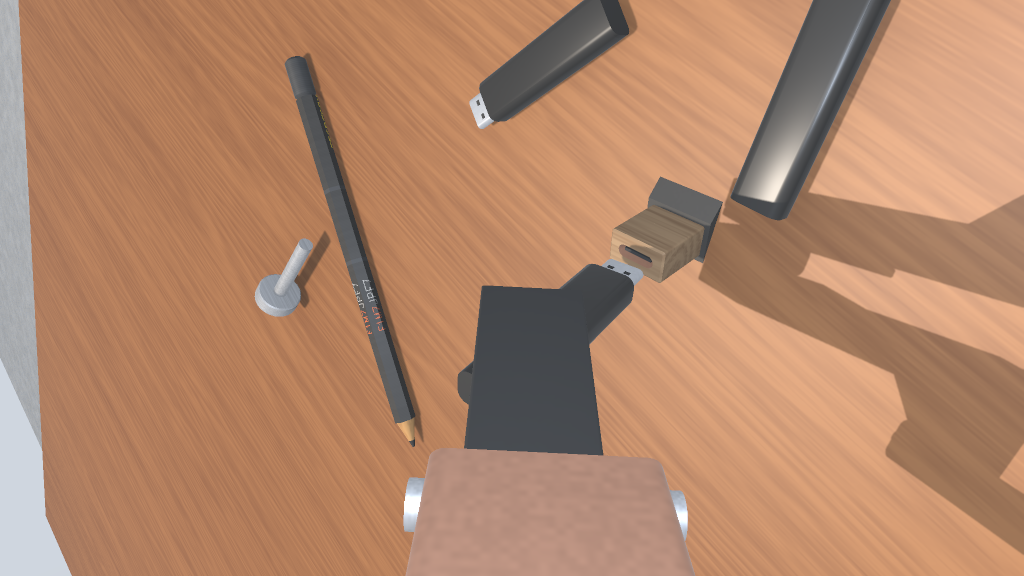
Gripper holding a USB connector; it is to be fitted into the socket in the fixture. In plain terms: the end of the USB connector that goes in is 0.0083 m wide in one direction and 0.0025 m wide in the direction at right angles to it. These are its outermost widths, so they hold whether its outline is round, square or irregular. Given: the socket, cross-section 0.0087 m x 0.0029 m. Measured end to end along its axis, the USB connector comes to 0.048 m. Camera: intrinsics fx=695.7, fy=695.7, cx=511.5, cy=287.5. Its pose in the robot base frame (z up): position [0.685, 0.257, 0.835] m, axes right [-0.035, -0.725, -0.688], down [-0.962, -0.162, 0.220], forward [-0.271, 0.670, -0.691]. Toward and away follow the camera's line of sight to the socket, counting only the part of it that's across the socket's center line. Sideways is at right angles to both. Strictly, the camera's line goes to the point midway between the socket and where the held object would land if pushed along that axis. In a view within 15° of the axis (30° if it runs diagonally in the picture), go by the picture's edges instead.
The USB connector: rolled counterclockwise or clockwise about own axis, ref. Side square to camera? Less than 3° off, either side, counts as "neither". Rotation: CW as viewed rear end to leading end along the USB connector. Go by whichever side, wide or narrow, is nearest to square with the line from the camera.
Counterclockwise

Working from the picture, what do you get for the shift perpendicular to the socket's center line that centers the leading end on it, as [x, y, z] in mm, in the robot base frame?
[1.5, -0.5, 0.4]

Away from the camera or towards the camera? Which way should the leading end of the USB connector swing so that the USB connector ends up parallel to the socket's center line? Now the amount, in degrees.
Towards, 10°

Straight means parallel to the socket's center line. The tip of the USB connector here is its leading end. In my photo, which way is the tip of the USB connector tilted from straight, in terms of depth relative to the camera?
Away from the camera

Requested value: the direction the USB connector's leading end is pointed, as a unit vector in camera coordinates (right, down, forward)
[0.57, -0.43, 0.70]

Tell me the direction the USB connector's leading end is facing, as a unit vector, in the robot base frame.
[0.21, 0.13, -0.97]

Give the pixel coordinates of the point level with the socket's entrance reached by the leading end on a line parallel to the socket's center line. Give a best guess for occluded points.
(634, 262)

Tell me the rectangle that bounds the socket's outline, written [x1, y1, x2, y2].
[618, 244, 652, 268]

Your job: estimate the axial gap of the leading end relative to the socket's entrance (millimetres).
3.0 mm

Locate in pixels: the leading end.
(625, 268)

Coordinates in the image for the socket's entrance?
(635, 256)

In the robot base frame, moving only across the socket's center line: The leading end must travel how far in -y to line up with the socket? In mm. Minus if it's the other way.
0.5

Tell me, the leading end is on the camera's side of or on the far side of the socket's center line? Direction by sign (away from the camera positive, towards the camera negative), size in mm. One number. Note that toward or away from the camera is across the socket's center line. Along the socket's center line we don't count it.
1.3

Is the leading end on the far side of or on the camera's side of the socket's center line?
Far side

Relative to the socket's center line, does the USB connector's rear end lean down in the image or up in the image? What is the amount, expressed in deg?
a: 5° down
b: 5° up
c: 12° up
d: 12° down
a

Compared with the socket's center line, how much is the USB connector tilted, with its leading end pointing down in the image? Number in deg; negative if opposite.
-5

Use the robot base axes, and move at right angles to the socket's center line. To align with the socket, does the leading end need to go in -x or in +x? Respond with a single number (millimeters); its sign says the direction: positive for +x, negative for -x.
1.5

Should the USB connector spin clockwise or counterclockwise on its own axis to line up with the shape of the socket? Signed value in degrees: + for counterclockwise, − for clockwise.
0

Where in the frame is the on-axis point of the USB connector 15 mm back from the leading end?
(589, 301)

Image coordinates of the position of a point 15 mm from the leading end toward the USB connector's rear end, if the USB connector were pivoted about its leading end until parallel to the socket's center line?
(577, 300)

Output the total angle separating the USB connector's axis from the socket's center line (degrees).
11°
